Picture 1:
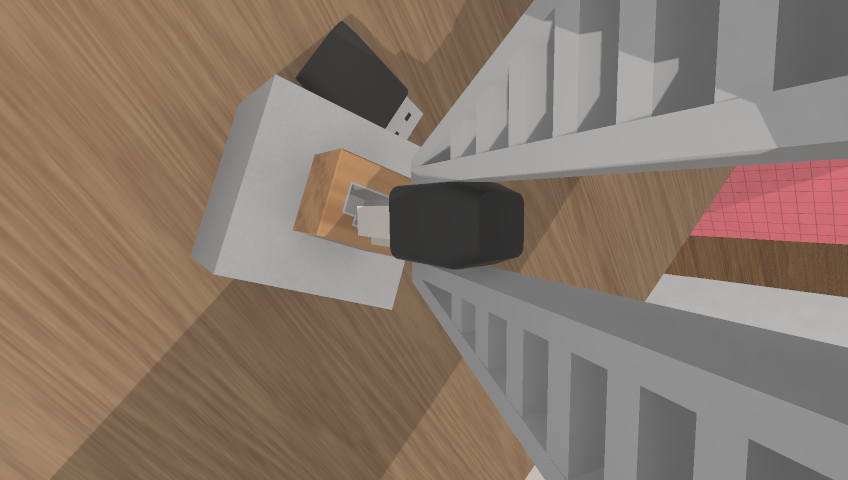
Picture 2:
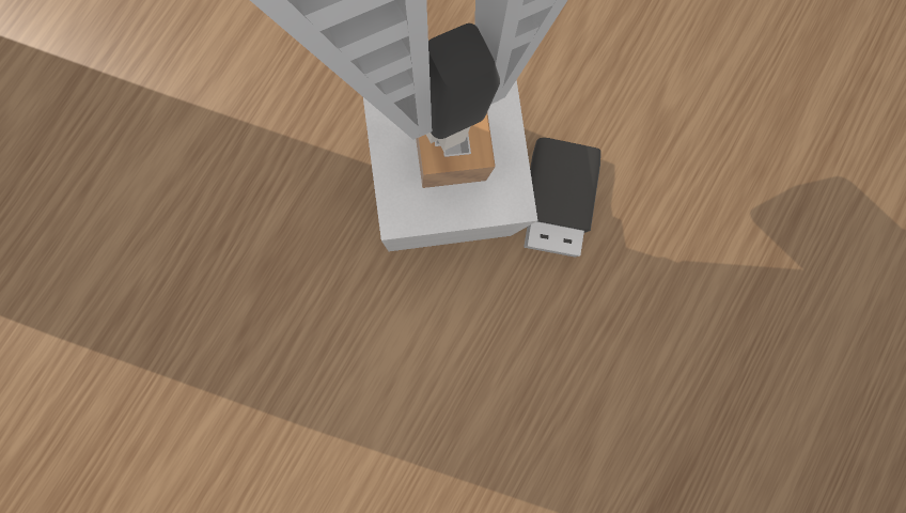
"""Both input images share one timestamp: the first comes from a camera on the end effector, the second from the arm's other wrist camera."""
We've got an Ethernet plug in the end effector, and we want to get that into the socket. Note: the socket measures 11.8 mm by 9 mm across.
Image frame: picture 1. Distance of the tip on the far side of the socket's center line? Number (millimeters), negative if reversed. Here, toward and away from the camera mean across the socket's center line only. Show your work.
Picture 1: tip at (379, 219), socket at (369, 205)
Picture 2: tip at (444, 127), socket at (454, 133)
Let g be the gap along the axis, d the offset away from picture 1's camera, and s the offset downward in picture 1
s ≈ 3.4 mm
In picture 1 it looks 2.3 mm out along the axis: 0.47 g + 0.88 d - 0.03 s = 2.3
In picture 2 it looks 0.9 mm out along the axis: 0.35 g - 0.75 d - 0.57 s = 0.9
Solving: g = 6.5 mm, d = -0.7 mm
Final answer: -0.7
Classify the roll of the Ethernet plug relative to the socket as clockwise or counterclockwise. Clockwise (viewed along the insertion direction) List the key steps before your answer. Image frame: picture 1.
Across its tip, its midline runs from (378, 200) to (379, 238)
Matched to the socket, that would run from (384, 201) to (374, 238)
So it's rolled about 19° counterclockwise
Final answer: counterclockwise
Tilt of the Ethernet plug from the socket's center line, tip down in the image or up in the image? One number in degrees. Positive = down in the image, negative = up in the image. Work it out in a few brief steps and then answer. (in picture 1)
Tip at (379, 219)
30 mm back along its center line: (466, 224)
If it were straight, that would be at (465, 225)
The difference has a component of 1.5 px up in the image
At about 5.74 px/mm, that's 1.5 / 5.74 = 0.3 mm
Its rear end leans asin(0.3 / 30) = 1° that way, so its tip points down in the image
Final answer: +1
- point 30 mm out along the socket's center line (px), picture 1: (446, 206)
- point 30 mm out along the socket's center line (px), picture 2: (467, 86)
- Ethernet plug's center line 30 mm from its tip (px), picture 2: (456, 75)
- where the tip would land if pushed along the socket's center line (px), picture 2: (443, 135)
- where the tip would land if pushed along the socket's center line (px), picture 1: (366, 218)
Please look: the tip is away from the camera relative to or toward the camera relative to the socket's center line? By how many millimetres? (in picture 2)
toward, 1.3 mm
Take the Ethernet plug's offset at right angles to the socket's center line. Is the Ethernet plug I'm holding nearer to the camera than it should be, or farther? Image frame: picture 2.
It's nearer than it should be.
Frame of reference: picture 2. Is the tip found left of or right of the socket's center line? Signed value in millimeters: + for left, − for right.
+3.2
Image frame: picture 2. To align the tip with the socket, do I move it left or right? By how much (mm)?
right, 3.2 mm
